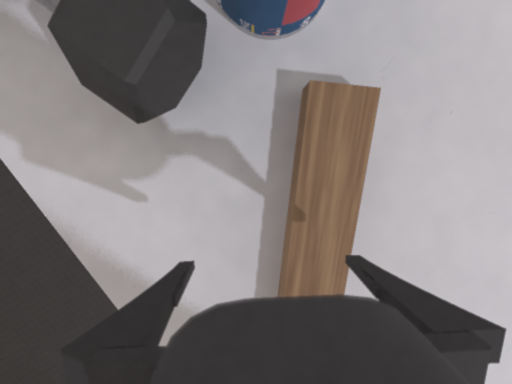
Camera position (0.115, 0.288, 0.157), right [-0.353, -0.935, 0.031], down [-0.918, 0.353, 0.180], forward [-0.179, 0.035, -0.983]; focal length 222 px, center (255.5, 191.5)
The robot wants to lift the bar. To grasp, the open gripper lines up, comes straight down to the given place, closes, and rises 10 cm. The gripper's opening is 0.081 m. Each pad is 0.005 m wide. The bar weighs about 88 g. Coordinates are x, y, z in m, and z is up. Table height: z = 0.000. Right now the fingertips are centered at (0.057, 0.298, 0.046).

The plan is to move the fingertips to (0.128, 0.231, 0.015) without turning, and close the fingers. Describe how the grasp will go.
It's held firmly, and lifts cleanly.

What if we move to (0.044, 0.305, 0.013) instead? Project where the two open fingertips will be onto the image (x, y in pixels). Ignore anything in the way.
(203, 259) and (320, 255)

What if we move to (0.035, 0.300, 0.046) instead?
(208, 299) and (353, 293)

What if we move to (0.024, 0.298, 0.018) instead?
(224, 284) and (341, 280)

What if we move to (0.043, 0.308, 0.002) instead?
(204, 255) and (313, 251)

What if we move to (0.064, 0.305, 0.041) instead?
(179, 252) and (325, 247)

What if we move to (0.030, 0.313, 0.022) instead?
(198, 288) and (320, 283)

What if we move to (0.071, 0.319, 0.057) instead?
(136, 264) and (305, 258)
